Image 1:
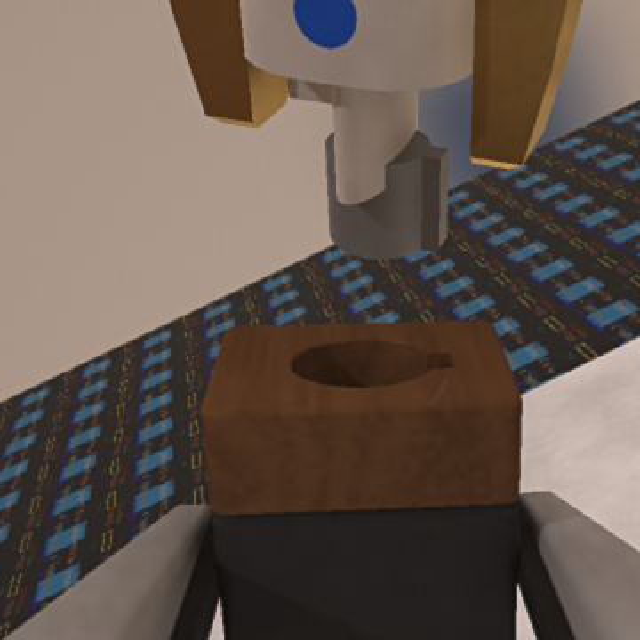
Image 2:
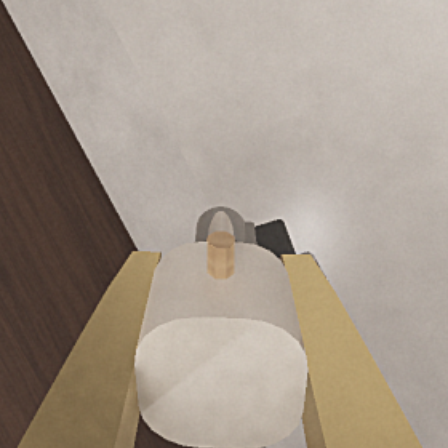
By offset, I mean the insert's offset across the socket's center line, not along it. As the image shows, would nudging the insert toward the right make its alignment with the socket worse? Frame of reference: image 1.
Yes

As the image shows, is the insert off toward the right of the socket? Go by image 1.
Yes

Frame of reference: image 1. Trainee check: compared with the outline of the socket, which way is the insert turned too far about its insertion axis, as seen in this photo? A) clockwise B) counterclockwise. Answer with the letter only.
A

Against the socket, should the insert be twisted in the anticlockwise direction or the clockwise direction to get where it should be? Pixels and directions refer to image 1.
anticlockwise

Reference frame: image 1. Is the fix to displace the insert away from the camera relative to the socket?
No

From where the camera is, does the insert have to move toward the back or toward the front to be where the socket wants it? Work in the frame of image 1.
front

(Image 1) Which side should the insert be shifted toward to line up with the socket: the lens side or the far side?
the lens side

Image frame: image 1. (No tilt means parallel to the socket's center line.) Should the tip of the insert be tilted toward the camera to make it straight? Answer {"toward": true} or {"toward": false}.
{"toward": true}

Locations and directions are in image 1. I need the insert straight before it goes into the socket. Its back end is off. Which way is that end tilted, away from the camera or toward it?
Toward the camera.
